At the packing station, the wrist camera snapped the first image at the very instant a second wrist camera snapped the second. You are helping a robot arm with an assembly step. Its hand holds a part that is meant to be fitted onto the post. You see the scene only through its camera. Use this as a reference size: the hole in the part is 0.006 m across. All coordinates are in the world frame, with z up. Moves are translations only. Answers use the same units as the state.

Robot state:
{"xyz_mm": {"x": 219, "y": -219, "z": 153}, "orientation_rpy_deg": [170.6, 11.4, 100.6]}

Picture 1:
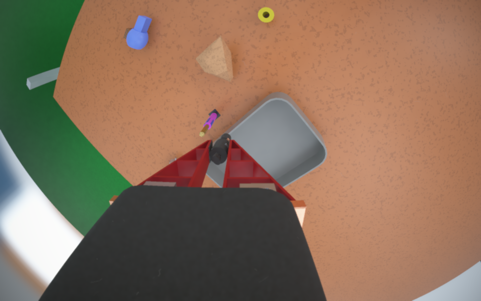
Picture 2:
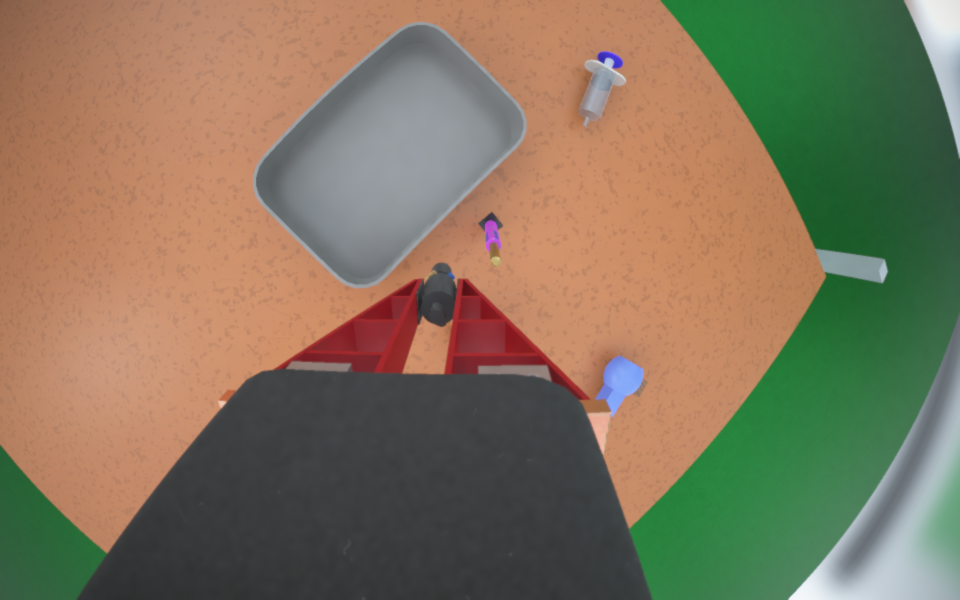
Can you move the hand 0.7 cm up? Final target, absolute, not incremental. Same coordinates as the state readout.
{"x": 219, "y": -219, "z": 160}
